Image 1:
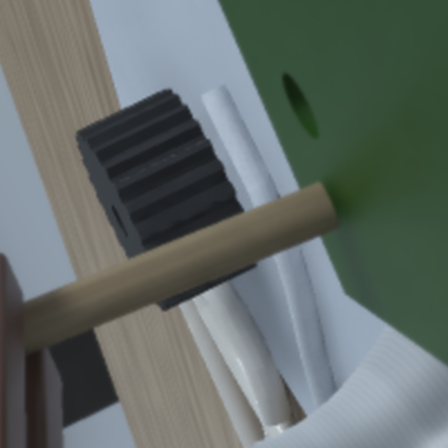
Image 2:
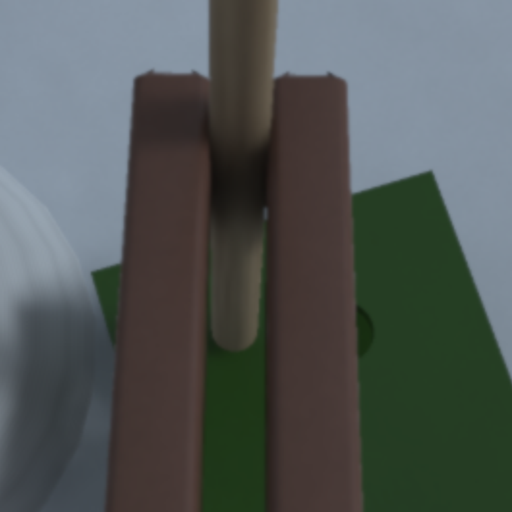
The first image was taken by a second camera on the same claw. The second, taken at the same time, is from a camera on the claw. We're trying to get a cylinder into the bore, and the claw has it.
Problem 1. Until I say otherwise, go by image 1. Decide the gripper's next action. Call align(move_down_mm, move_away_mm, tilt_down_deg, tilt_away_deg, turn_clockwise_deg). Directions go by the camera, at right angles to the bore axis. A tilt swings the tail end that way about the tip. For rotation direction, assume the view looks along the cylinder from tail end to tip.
align(-8.9, -6.1, 4, -5, 0)
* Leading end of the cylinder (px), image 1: (328, 205)
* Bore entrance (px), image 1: (300, 106)
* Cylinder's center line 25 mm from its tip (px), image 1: (68, 310)
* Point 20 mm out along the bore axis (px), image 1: (92, 206)
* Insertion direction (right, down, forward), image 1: [0.90, -0.43, 0.04]
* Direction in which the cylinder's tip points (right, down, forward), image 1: [0.92, -0.38, -0.05]
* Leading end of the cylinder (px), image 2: (234, 329)
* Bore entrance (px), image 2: (342, 331)
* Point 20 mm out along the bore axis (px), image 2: (357, 275)
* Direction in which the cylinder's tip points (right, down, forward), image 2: [-0.01, 0.41, 0.91]
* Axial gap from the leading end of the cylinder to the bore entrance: 0.4 mm
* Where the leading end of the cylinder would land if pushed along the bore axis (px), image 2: (234, 330)
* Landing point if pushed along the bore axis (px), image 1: (332, 203)

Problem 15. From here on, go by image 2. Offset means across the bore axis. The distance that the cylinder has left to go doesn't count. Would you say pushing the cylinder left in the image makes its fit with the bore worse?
Yes

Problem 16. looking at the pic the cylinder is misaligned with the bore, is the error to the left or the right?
to the left

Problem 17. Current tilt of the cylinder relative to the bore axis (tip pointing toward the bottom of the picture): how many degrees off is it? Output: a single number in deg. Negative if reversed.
6

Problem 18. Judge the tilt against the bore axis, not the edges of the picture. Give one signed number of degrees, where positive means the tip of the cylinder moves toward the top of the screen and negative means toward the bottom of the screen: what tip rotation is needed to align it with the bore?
6
